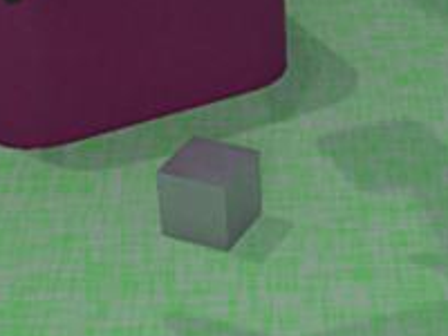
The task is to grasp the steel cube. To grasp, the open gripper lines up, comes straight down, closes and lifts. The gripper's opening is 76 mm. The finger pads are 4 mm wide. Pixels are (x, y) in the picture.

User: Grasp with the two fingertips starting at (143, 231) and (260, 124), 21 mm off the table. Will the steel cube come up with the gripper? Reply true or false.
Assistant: true
